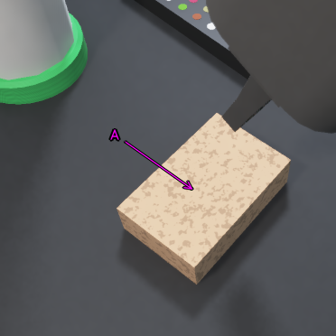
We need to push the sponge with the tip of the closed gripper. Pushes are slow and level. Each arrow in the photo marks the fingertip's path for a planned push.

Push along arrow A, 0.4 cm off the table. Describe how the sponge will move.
It slides along with almost no turn.
